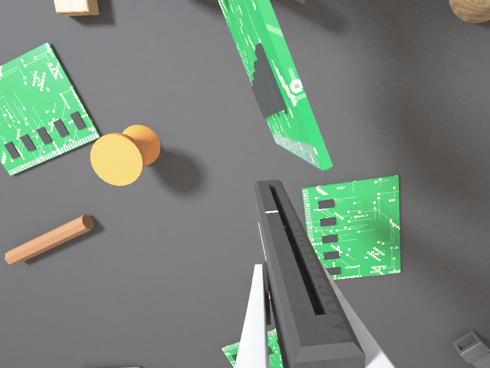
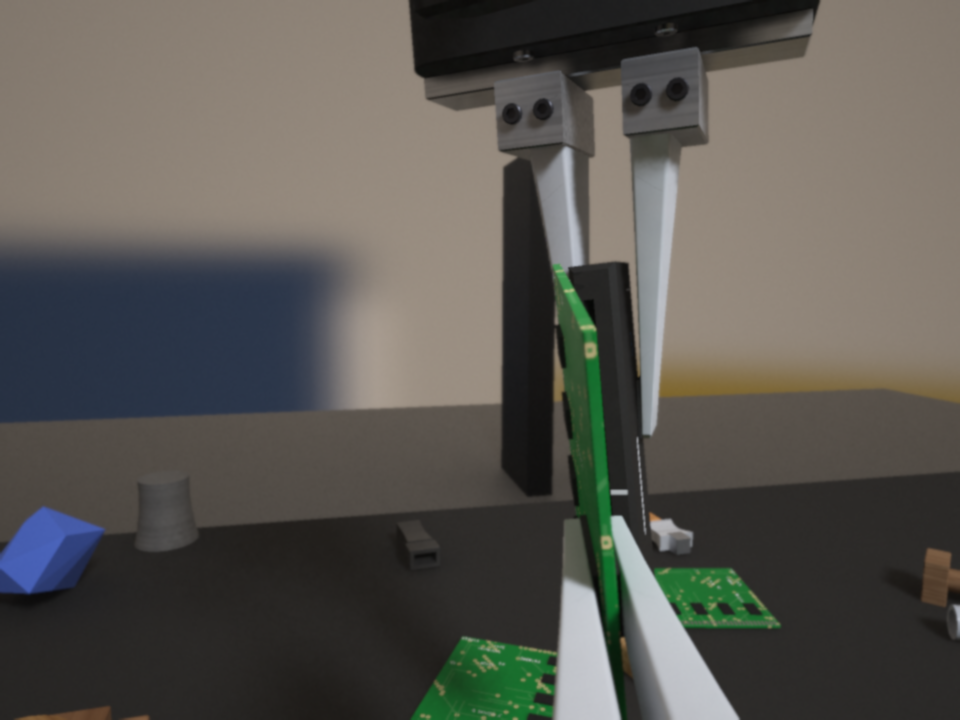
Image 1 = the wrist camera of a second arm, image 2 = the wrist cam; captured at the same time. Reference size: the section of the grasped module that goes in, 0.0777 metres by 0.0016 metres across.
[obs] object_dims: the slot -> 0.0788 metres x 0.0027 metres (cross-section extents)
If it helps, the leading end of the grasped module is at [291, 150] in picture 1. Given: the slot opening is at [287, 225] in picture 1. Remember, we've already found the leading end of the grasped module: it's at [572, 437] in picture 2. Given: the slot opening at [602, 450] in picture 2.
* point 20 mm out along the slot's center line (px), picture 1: [285, 162]
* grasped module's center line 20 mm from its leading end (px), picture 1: [261, 74]
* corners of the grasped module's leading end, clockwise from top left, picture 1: [276, 143], [280, 141], [330, 166], [320, 170]
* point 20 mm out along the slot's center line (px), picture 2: [583, 471]
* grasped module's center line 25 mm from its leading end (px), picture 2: [583, 486]
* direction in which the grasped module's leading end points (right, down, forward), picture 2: [0.06, -0.26, 0.97]
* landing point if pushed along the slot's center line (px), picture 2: [597, 415]
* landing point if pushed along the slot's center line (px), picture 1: [294, 240]
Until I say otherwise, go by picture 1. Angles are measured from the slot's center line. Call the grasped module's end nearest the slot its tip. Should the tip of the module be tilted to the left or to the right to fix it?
The tip should be tilted to the left.
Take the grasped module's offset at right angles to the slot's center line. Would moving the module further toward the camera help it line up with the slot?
No
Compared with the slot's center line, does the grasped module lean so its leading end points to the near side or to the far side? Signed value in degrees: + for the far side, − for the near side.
-7
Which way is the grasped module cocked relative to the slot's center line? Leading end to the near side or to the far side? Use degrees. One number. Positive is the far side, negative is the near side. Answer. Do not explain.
-7
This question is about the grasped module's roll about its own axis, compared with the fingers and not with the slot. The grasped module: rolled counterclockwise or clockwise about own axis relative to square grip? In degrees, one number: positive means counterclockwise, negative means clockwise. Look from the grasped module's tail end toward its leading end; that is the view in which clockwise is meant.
1
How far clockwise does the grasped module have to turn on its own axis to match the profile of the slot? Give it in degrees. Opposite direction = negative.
-1
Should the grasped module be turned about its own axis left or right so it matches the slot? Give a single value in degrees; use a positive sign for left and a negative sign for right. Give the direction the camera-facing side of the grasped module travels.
-1
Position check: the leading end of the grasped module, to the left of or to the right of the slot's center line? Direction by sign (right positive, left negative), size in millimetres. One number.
2
